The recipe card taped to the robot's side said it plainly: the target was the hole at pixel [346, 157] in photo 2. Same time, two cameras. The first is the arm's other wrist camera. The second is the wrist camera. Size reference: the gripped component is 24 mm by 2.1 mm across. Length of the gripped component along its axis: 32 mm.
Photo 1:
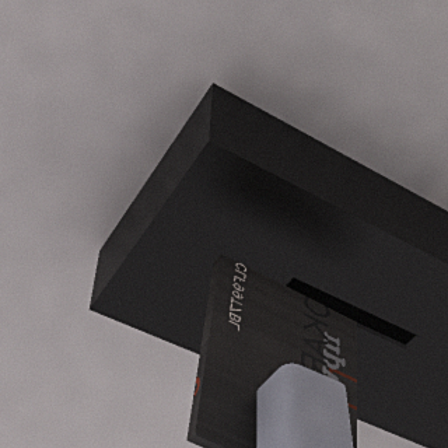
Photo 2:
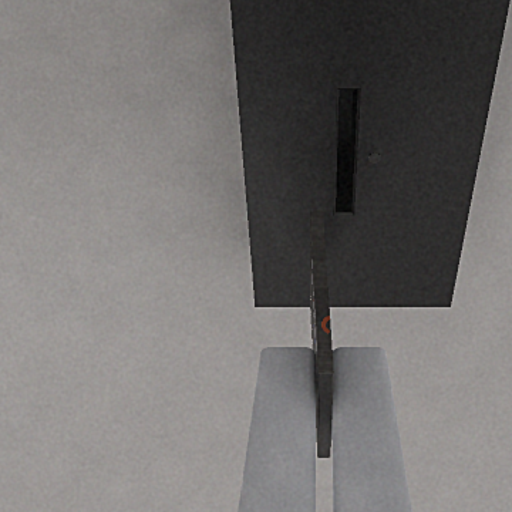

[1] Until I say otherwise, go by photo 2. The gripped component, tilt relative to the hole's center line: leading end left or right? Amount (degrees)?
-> 2° left
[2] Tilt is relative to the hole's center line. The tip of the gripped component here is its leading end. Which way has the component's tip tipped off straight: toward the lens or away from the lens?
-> Toward the lens, by 3°.
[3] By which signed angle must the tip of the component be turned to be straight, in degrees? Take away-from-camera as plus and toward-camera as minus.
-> +3°
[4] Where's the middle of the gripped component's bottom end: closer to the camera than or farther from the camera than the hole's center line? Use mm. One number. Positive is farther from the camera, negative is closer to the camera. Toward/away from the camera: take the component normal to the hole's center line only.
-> 16
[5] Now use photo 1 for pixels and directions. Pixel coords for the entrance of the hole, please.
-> (352, 314)
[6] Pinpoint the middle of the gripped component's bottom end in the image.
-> (287, 292)
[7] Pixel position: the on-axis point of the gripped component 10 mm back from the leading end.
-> (283, 342)
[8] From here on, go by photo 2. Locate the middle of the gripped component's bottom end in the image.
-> (316, 259)
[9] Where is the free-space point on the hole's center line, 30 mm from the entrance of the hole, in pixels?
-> (352, 289)
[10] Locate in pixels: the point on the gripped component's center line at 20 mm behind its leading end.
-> (321, 353)
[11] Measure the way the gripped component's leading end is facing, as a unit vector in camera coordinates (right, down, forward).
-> [-0.04, -0.78, 0.62]
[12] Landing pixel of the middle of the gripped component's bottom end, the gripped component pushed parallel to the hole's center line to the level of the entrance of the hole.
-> (315, 229)
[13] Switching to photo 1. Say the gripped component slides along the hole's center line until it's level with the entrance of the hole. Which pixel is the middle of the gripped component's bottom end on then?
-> (286, 256)
